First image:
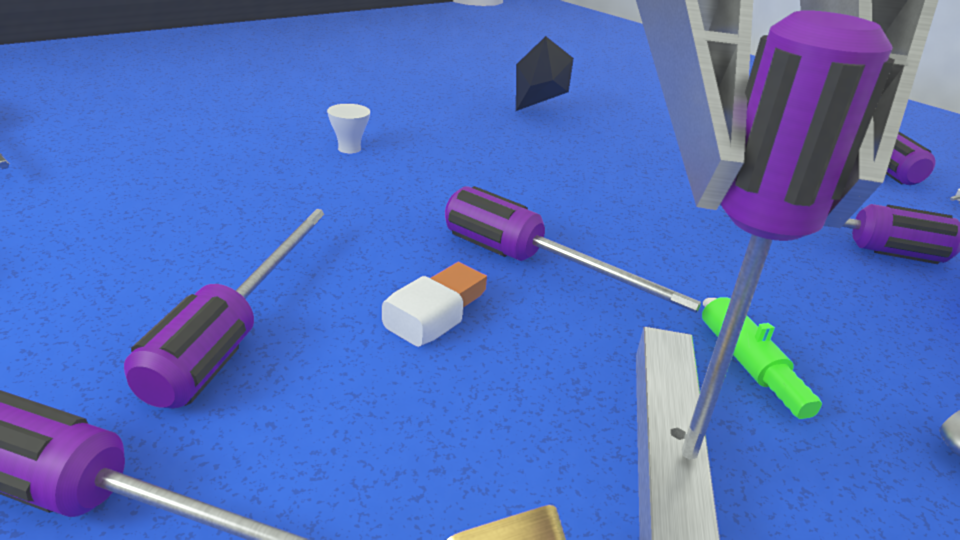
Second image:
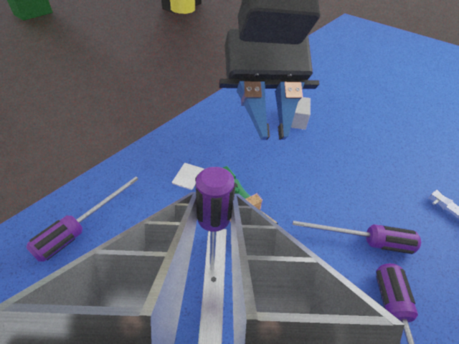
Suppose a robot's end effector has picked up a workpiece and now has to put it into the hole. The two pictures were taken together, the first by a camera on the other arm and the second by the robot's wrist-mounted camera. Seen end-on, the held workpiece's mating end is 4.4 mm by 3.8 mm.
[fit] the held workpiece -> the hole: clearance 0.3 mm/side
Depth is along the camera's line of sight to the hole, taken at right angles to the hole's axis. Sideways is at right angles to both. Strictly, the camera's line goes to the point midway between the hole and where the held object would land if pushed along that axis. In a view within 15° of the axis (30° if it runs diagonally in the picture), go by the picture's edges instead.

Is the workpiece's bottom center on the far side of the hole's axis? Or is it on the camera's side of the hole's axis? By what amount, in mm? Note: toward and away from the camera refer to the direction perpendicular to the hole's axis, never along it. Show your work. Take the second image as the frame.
The second image: bottom at (212, 268), hole at (213, 279)
The first image: bottom at (689, 454), hole at (678, 433)
Let g be the gap along the axis, d the offset away from the second image's camera, and s the offset to the right in the second image
s ≈ -1.5 mm
In the second image it looks 8.5 mm out along the axis: 0.39 g + 0.92 d + 0.01 s = 8.5
In the first image it looks -4.1 mm out along the axis: 0.75 g - 0.63 d - 0.21 s = -4.1
Solving: g = 1.4 mm, d = 8.7 mm
=> 8.7 mm to the far side
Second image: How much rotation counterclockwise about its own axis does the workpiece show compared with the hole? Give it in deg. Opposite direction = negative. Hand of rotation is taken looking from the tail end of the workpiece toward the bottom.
1
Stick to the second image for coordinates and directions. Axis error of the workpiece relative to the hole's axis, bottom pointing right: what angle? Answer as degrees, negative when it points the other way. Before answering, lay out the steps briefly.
Bottom at (212, 268)
50 mm back along its center line: (213, 236)
If it were straight, that would be at (212, 236)
The difference has a component of 0.8 px right
At about 1.45 px/mm, that's 0.8 / 1.45 = 0.6 mm
Its tail end leans asin(0.6 / 50) = 1° that way, so its bottom points left
=> -1
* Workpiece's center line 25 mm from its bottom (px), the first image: (712, 383)
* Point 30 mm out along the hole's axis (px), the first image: (706, 349)
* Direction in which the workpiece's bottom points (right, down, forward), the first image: [-0.07, 0.84, 0.53]
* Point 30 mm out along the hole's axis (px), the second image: (214, 262)
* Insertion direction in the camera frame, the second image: [-0.04, 0.68, 0.74]
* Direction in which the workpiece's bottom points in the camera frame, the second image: [-0.05, 0.68, 0.74]
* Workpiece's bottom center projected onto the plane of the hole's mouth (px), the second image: (212, 268)
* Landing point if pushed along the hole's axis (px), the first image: (687, 458)
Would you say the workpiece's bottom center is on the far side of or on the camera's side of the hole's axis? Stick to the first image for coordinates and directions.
Camera's side
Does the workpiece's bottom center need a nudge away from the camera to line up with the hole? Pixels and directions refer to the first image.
Yes
